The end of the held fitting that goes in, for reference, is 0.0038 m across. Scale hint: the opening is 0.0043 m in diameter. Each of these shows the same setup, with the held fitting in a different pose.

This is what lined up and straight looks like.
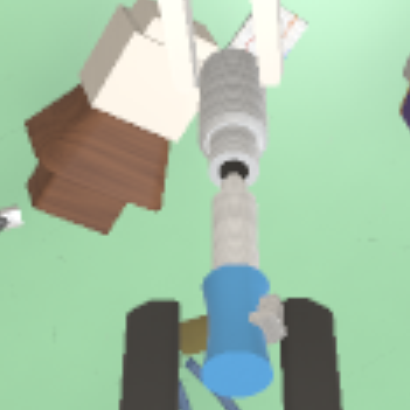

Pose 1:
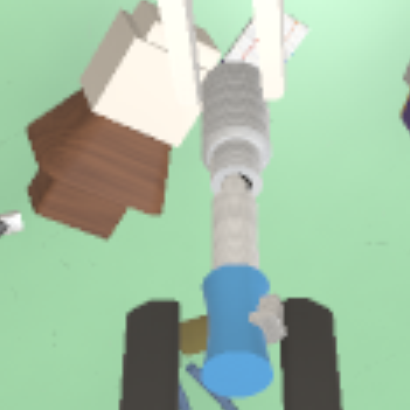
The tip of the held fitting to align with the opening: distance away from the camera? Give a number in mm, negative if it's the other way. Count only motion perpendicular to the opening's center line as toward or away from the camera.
1.2
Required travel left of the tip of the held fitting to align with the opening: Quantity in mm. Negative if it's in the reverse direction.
-0.4
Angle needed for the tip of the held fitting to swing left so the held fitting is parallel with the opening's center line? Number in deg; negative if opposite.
0
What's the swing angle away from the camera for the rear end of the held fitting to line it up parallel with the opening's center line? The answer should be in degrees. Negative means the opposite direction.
0
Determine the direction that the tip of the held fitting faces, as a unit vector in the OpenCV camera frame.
[0.01, -0.70, 0.71]

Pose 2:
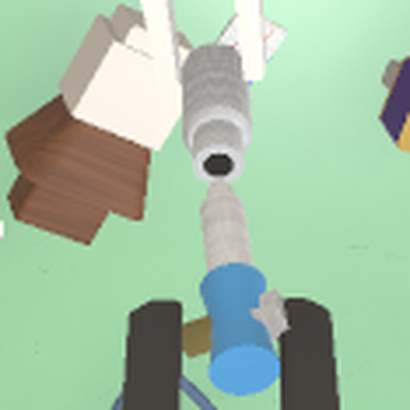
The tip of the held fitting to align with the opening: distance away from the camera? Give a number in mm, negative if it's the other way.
-2.4
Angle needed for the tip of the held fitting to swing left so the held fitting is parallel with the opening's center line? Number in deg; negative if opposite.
-4
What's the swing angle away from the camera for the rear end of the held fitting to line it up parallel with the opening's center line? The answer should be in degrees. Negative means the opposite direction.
2
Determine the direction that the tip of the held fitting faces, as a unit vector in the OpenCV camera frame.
[-0.08, -0.66, 0.75]
